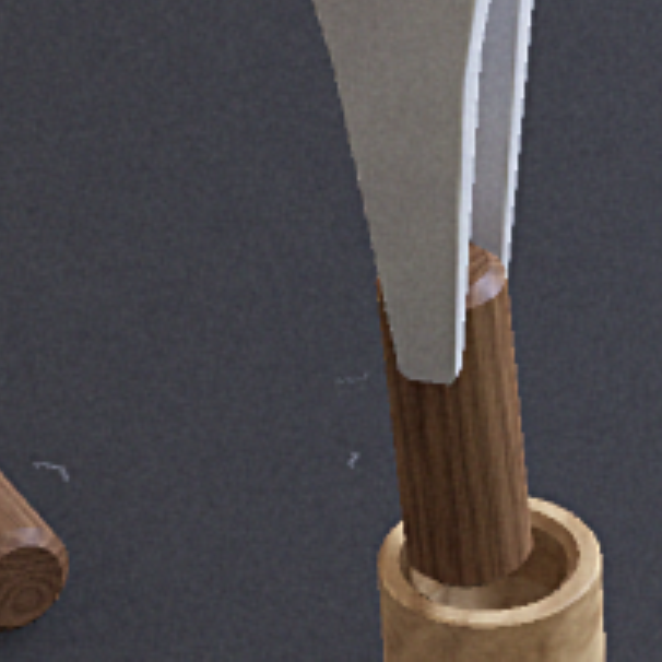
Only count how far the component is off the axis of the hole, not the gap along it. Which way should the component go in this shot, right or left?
It should go right.
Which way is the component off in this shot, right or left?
It's off to the left.
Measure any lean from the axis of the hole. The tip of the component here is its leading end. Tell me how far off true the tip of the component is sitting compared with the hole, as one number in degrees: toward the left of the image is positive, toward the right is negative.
-2°
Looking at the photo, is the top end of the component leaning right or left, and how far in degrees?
Left, 2°
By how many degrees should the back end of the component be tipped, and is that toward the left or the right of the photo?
2°, toward the right.
